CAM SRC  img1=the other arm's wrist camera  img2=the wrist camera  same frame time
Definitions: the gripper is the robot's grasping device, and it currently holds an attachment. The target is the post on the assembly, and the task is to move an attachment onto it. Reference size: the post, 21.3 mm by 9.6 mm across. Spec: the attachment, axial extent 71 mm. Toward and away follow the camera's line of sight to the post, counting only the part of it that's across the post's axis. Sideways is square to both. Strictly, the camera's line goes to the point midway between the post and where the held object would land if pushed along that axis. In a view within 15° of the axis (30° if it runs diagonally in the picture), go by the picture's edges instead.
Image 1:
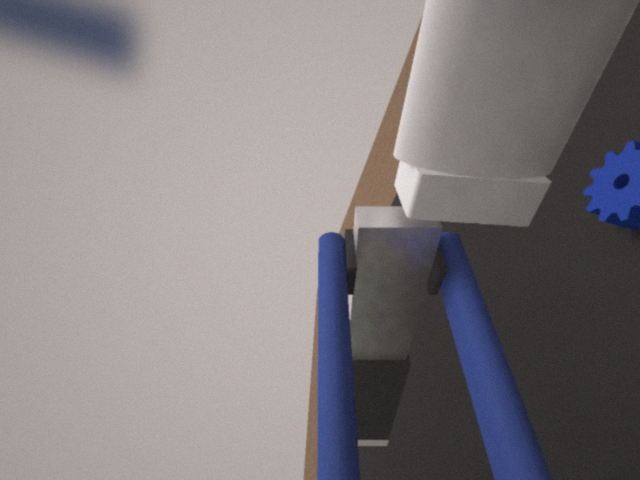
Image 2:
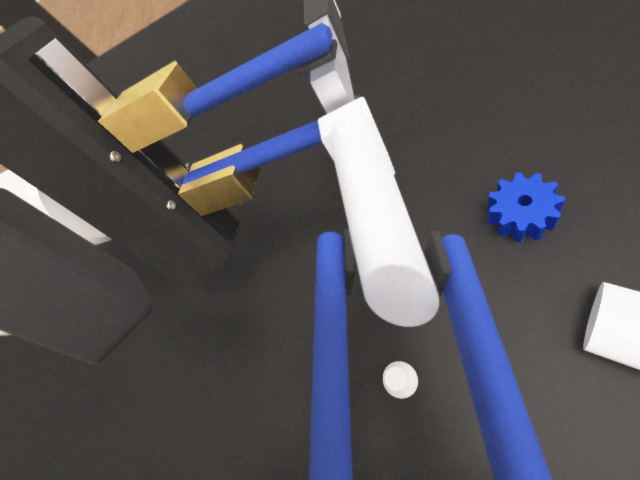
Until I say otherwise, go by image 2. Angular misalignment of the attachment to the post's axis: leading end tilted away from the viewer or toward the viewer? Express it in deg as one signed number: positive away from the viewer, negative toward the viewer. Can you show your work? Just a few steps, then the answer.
If it were straight, the attachment would be seen about 33° from end-on
It's seen about 37° from end-on
Its back end leans 37 - 33 = 4° away from the viewer, so its leading end points toward the viewer
Final answer: -4
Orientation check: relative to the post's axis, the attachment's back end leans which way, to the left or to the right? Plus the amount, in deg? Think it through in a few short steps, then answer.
Leading end at [355, 138]
50 mm back along its center line: [384, 237]
If it were straight, that would be at [372, 233]
The difference has a component of 12.1 px to the right
At about 3.42 px/mm, that's 12.1 / 3.42 = 3.5 mm
Its back end leans asin(3.5 / 50) = 4° that way, so its leading end points to the left
Final answer: 4° right
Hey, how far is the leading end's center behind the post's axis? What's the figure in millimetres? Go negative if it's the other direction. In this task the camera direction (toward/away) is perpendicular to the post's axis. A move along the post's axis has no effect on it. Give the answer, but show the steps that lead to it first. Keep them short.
Image 2: leading end at [355, 138], post at [335, 102]
Image 1: leading end at [456, 204], post at [397, 216]
Let g be the gap along the axis, d the offset away from image 2's camera, and s the offset to the right in image 2
s ≈ 4.9 mm
In image 2 it looks 14.1 mm out along the axis: 0.46 g + 0.89 d - 0.04 s = 14.1
In image 1 it looks 5.5 mm out along the axis: 0.83 g + 0.56 s = 5.5
Solving: g = 3.3 mm, d = 14.3 mm
Final answer: 14.3
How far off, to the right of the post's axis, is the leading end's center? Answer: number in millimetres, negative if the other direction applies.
4.9
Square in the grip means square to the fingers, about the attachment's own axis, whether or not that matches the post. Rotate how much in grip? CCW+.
-27°
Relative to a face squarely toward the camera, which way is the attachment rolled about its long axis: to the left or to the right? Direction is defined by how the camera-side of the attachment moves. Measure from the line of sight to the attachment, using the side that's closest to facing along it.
Left
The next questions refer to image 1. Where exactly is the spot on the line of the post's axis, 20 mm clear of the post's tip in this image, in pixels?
[409, 144]
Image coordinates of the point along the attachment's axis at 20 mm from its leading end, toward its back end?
[484, 127]
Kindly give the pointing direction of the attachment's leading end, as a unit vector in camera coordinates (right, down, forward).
[-0.08, 0.81, 0.59]
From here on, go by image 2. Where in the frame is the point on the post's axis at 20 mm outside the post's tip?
[339, 132]
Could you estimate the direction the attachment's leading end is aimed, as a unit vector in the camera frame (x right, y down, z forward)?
[-0.11, -0.77, 0.62]
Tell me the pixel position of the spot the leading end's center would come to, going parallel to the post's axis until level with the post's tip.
[354, 134]
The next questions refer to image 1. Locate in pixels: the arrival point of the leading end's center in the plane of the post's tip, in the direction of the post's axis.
[453, 214]
